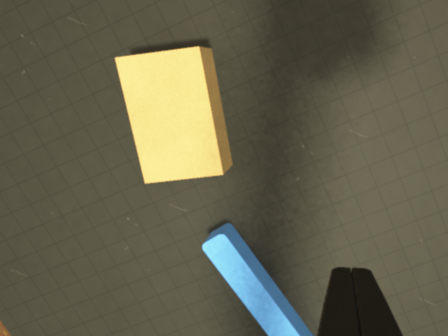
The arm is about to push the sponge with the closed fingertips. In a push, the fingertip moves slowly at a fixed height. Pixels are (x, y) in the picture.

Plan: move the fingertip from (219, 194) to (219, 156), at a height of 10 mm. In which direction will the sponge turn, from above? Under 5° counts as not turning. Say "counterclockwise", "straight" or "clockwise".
counterclockwise

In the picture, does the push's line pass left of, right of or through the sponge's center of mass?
Right of it

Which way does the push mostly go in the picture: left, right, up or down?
up
